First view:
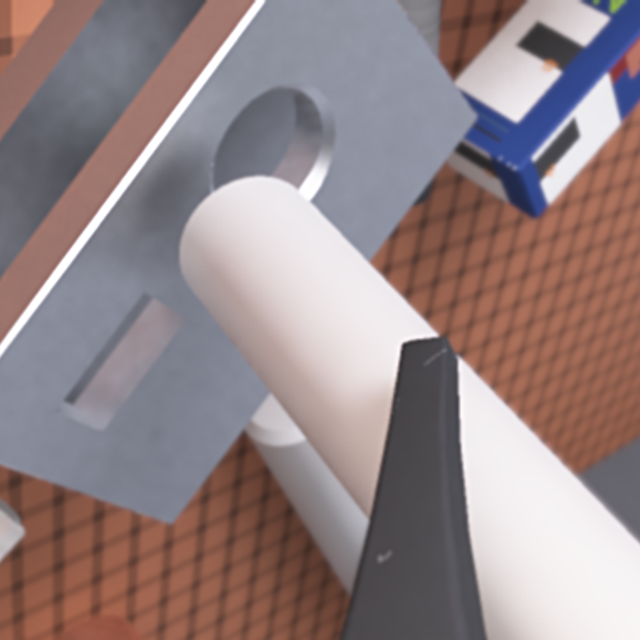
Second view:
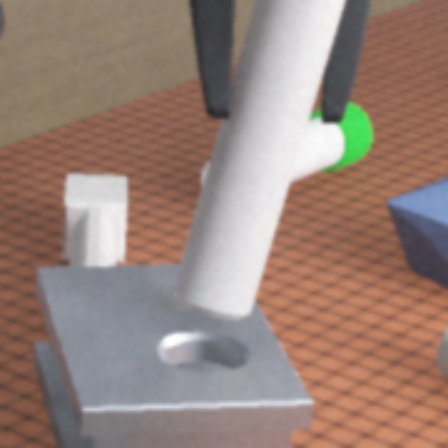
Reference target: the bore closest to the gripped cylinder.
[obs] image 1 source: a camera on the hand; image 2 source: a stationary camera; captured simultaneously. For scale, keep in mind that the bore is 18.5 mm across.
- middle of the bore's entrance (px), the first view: (275, 159)
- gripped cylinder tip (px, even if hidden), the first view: (242, 236)
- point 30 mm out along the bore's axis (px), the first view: (438, 272)
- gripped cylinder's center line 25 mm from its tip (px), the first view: (331, 340)
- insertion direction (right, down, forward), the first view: [-0.72, -0.56, 0.41]
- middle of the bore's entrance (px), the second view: (203, 352)
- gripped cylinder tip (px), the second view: (208, 309)
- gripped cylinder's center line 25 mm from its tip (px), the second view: (240, 203)
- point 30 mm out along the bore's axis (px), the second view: (214, 225)
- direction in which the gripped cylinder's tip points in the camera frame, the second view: [-0.24, 0.91, 0.34]
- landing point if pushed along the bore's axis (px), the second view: (207, 332)
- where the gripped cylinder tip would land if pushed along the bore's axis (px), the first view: (214, 215)
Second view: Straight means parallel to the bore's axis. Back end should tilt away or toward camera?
toward
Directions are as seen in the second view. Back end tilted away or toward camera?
away
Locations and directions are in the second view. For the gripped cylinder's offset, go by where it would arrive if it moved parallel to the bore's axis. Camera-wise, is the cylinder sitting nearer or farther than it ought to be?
farther
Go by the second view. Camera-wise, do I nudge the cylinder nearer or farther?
nearer
